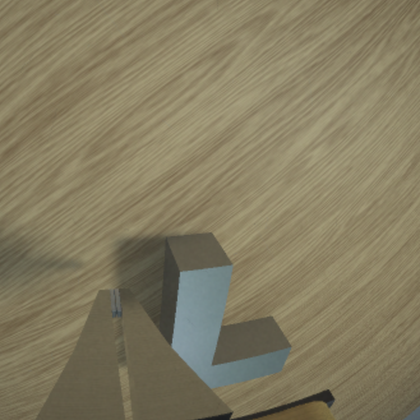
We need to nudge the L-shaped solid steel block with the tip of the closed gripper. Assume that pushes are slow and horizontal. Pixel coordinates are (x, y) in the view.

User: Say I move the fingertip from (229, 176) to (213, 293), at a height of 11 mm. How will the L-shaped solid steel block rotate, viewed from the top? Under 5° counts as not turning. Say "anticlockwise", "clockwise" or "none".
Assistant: none
